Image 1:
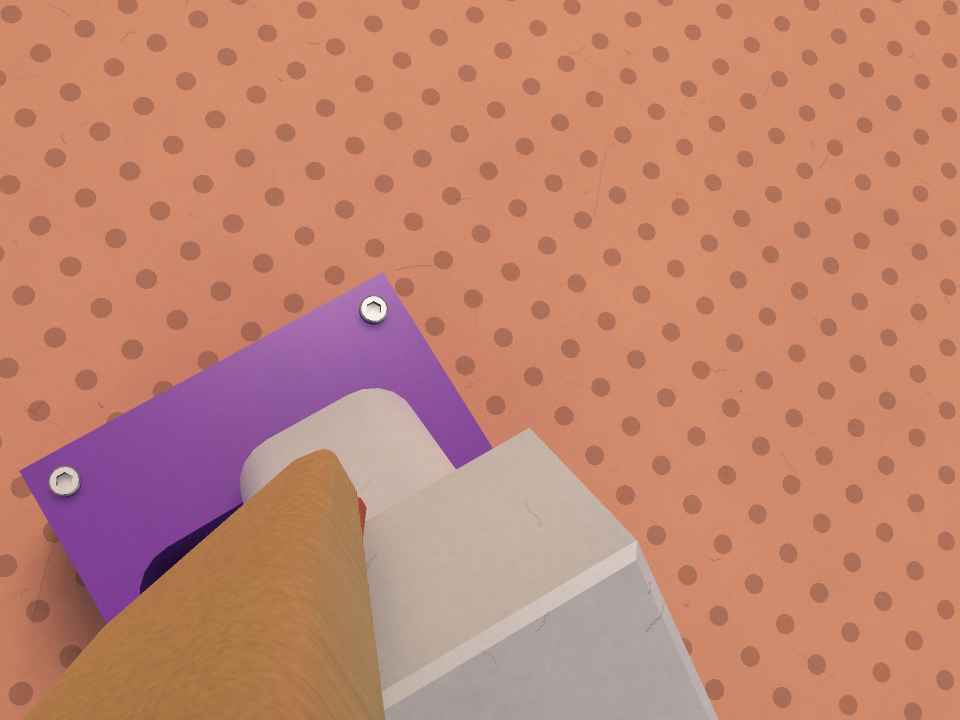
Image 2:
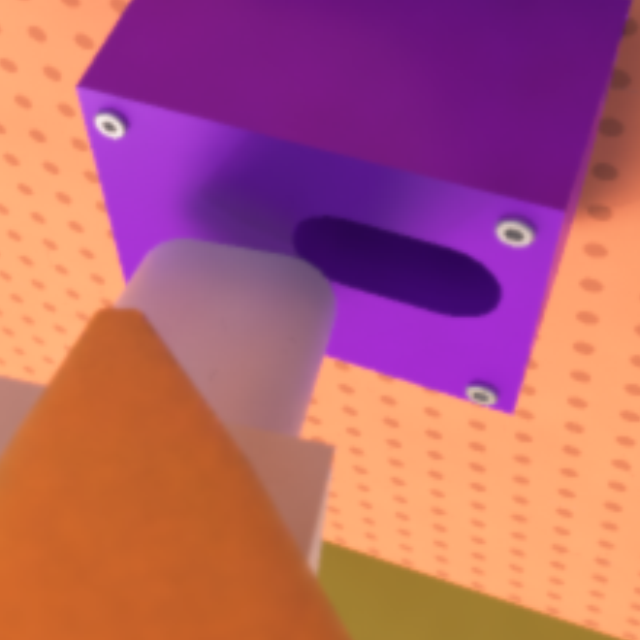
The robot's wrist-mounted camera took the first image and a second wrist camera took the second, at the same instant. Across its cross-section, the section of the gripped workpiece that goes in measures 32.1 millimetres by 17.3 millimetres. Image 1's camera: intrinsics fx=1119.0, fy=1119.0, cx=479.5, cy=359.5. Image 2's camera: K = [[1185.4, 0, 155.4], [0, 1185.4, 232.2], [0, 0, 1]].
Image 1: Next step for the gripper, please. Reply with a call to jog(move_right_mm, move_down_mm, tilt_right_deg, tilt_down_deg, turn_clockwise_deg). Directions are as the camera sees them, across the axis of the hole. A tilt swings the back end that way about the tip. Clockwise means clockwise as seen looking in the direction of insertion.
jog(-15.3, 18.0, -8, -30, 0)
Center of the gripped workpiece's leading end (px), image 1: (331, 458)
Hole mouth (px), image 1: (233, 568)
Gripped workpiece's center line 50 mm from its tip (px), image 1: (400, 605)
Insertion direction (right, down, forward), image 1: [-0.19, 0.23, 0.95]
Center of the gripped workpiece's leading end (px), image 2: (235, 296)
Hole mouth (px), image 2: (393, 267)
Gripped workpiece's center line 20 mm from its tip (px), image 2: (205, 358)
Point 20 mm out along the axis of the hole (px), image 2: (349, 376)
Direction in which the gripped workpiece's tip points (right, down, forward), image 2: [0.27, -0.40, 0.88]
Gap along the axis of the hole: 9.0 mm
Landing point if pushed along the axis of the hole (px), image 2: (256, 252)
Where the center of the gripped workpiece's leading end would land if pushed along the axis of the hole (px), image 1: (327, 465)
